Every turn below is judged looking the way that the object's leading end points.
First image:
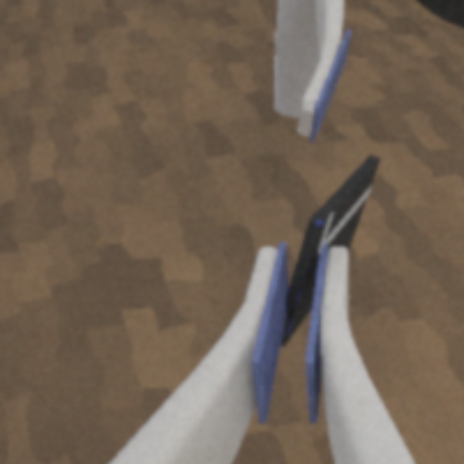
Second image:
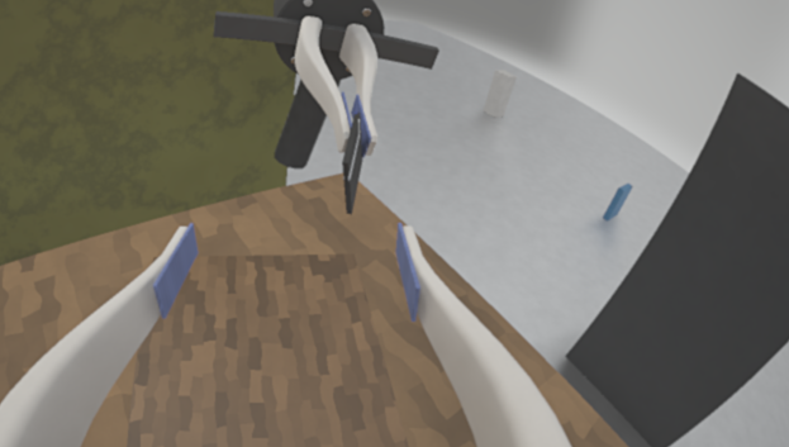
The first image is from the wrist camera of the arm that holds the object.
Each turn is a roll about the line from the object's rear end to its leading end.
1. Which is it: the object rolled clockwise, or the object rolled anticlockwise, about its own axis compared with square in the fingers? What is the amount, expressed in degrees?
18° clockwise

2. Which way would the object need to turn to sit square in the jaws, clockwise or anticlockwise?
anticlockwise
